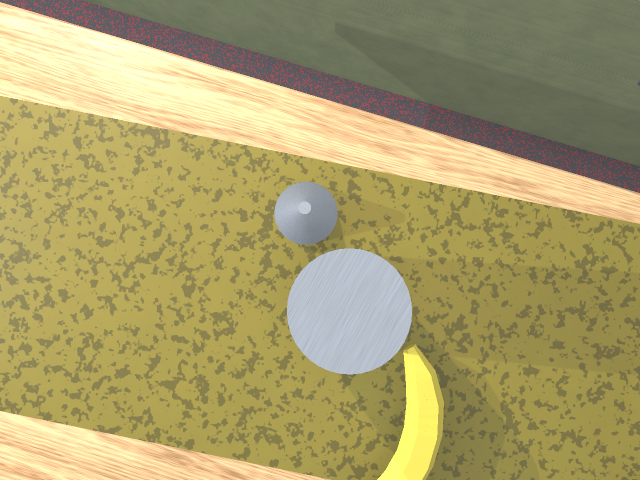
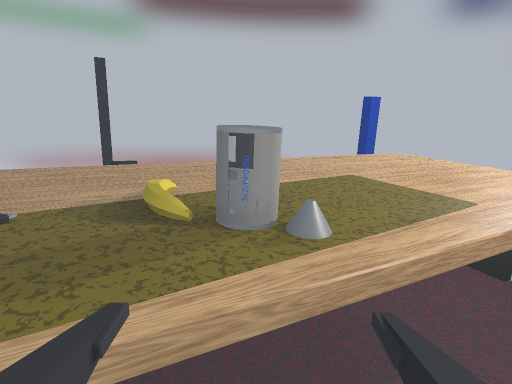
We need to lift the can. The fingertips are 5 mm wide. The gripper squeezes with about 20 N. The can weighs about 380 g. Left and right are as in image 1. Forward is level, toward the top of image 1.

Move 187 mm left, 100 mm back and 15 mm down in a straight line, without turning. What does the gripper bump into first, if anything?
Nothing
